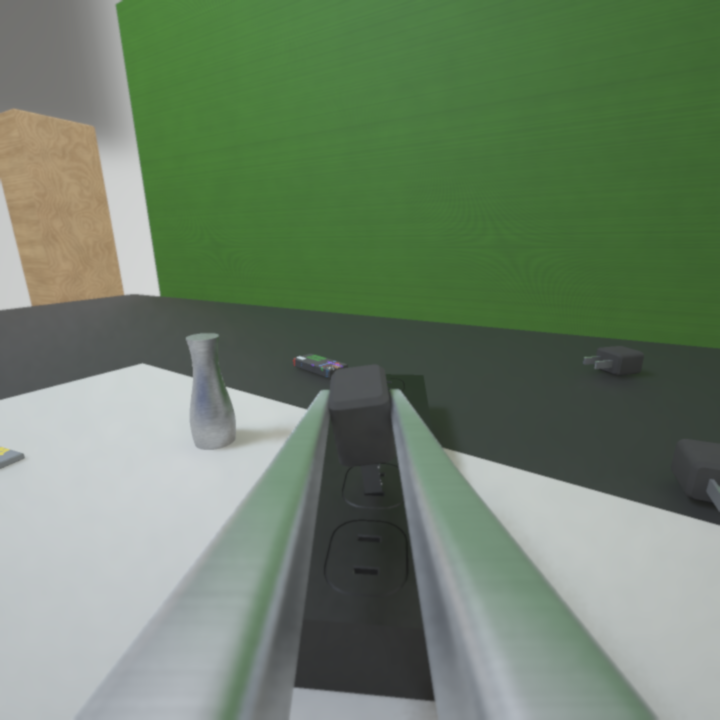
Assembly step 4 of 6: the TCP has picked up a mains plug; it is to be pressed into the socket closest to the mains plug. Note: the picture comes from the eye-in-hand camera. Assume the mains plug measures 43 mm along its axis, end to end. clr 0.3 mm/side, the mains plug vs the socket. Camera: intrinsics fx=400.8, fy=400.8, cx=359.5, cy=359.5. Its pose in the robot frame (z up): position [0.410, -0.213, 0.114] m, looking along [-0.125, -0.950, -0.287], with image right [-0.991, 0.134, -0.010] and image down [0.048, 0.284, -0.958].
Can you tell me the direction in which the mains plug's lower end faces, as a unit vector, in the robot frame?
[-0.15, -0.12, -0.98]
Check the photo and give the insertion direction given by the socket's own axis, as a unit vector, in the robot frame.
[0.00, 0.00, -1.00]
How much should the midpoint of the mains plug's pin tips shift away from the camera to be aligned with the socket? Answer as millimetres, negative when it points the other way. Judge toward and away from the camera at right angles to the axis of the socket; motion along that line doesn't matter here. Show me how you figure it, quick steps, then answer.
Lower end at [373, 479], socket at [375, 483]
Gap along the axis ≈ 1.5 mm
Pushed straight in, it lands at [373, 483]
Its miss has a component of 0.2 px away from the camera
Scale that way ≈ 1.51 px/mm
Offset = 0.2 / 1.51 = 0.1 mm
So: -0.1
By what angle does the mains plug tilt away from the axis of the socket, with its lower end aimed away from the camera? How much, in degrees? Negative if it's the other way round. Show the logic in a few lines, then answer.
If it were straight, the mains plug would be seen about 57° from end-on
It's seen about 49° from end-on
Its back end leans 57 - 49 = 8° towards the camera, so its lower end points away from the camera
So: 8
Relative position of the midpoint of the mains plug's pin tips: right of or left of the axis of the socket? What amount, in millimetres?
Left, 0.7 mm
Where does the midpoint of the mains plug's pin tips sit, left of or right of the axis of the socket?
Left
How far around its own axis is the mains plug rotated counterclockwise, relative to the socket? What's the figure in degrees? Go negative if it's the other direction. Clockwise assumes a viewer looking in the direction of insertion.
6
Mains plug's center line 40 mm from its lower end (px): [358, 389]
